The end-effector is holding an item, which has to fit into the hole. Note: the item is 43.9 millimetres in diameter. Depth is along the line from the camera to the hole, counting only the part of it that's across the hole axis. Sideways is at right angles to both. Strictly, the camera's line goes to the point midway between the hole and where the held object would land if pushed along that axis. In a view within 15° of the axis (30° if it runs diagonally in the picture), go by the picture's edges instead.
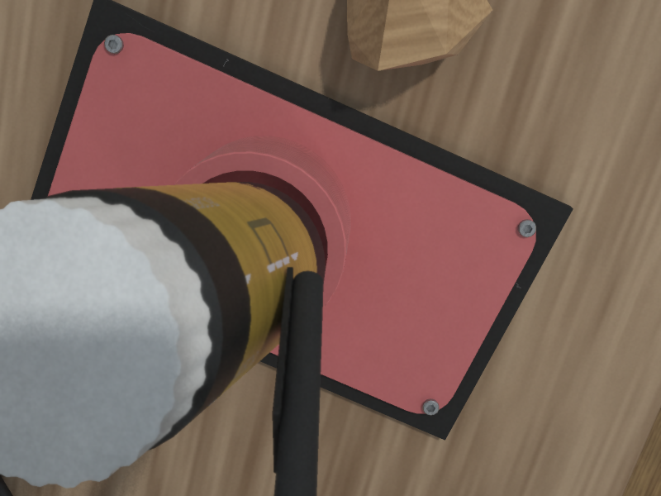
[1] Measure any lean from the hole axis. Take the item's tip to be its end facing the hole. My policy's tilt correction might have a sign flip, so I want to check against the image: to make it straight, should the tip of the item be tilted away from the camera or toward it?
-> The tip should be tilted toward the camera.
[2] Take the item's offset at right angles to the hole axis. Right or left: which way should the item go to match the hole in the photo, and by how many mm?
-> Left, 2 mm
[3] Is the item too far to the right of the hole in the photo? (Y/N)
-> Y
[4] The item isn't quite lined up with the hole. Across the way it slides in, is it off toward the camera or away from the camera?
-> toward
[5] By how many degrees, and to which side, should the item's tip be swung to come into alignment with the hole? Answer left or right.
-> 11 degrees, left
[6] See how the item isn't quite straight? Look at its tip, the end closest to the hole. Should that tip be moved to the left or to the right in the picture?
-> Left
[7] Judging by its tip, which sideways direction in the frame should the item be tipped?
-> Left
